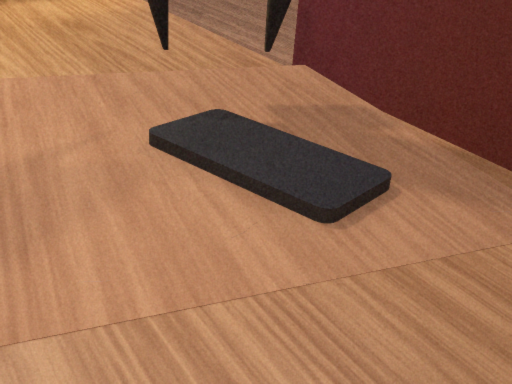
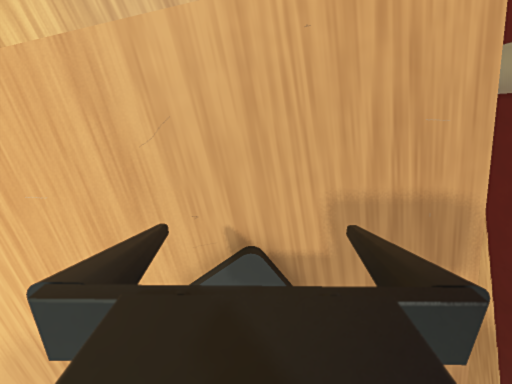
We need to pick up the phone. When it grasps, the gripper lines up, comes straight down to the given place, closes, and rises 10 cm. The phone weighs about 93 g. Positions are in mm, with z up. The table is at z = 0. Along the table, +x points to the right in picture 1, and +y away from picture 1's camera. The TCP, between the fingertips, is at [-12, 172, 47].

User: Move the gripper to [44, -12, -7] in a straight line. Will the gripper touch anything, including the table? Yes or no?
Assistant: Yes
